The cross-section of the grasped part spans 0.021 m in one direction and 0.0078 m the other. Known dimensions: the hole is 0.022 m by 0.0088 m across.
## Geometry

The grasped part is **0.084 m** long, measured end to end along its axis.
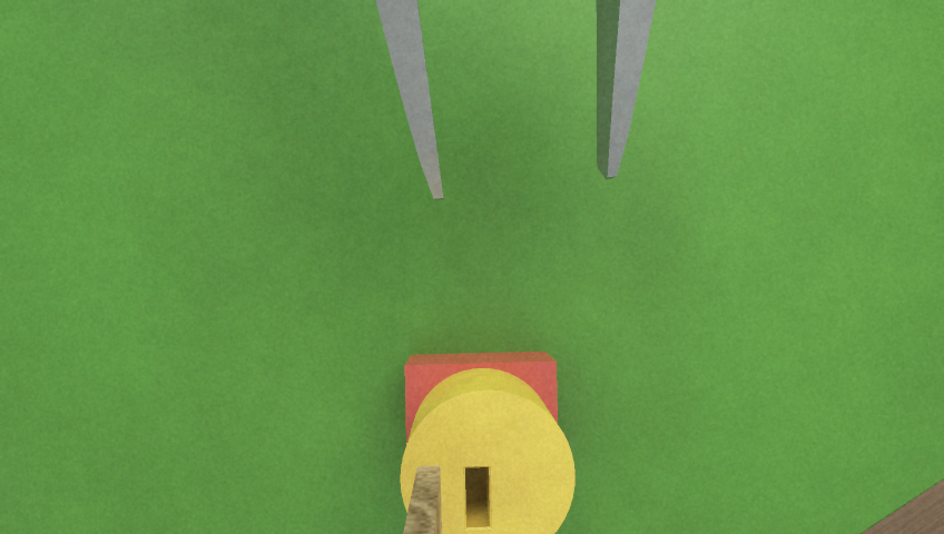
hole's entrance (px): (477, 498)
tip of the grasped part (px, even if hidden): (429, 495)
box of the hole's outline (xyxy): [465, 467, 490, 528]
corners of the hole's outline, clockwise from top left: (465, 468), (488, 467), (490, 527), (466, 528)
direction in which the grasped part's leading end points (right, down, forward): [-0.02, 0.01, 1.00]
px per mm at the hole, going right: 2.7
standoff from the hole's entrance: 14.4 mm
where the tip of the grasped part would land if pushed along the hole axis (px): (431, 480)
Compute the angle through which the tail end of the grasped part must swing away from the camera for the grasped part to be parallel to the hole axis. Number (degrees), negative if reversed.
0
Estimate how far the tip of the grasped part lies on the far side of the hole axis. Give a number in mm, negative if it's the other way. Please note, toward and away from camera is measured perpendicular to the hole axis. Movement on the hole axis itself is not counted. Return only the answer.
-6.4
